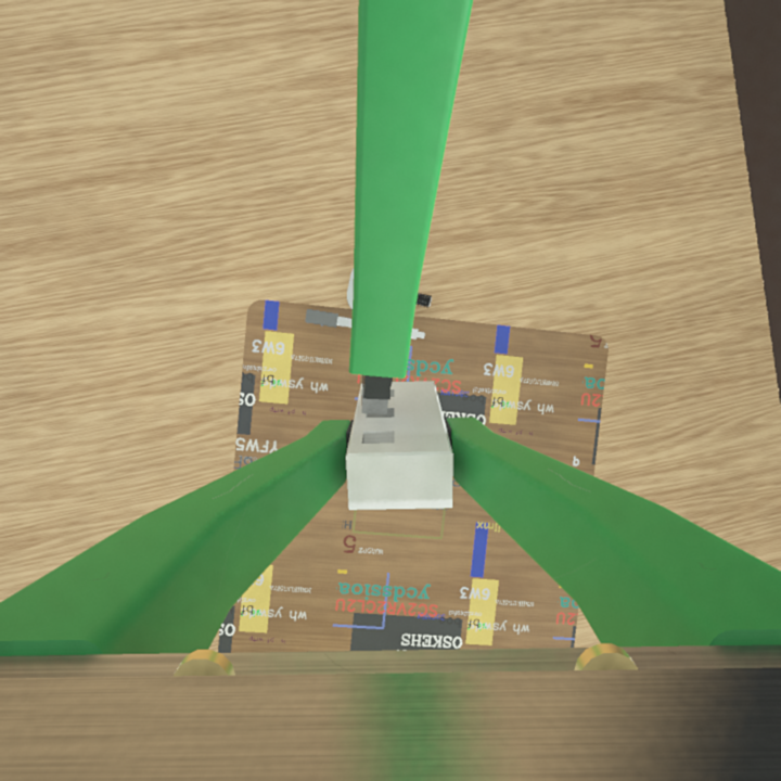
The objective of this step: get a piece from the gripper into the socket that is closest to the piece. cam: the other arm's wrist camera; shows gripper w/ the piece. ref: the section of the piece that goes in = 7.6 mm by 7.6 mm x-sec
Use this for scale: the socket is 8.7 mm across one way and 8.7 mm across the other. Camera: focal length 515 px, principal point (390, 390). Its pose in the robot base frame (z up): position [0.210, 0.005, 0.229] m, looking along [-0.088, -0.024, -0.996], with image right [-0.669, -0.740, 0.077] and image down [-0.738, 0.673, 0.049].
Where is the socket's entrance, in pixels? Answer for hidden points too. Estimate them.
(380, 412)
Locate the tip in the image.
(373, 407)
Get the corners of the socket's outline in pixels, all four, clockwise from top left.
(367, 408), (394, 407), (394, 417), (365, 417)
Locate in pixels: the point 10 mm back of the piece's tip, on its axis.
(376, 379)
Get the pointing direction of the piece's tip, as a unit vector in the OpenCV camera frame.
[-0.10, 0.84, 0.54]
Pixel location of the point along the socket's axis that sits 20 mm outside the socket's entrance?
(378, 349)
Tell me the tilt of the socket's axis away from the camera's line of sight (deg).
70°
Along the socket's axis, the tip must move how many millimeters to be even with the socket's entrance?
2.4 mm
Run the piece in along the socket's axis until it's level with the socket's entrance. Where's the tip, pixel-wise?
(374, 414)
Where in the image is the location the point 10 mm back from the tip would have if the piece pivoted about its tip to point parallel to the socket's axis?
(372, 375)
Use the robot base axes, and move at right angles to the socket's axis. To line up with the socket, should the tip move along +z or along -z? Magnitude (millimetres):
-z, 1.3 mm
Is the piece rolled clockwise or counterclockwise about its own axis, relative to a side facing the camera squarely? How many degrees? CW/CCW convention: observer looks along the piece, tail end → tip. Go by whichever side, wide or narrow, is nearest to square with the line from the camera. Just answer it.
counterclockwise, 5°
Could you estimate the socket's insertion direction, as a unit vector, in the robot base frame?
[-0.75, 0.61, -0.25]
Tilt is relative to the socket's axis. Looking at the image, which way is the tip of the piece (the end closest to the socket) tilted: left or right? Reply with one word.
left
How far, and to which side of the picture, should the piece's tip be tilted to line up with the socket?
6° to the right
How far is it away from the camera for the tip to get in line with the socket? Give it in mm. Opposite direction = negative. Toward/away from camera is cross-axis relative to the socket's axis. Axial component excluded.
1.4
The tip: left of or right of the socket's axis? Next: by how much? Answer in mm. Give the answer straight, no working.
left, 1.9 mm
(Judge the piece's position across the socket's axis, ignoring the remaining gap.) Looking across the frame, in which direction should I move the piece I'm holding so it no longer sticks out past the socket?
To the right.
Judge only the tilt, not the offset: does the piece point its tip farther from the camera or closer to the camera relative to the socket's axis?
farther
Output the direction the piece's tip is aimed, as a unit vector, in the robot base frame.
[-0.60, 0.62, -0.50]
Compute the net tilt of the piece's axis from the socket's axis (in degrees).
16°
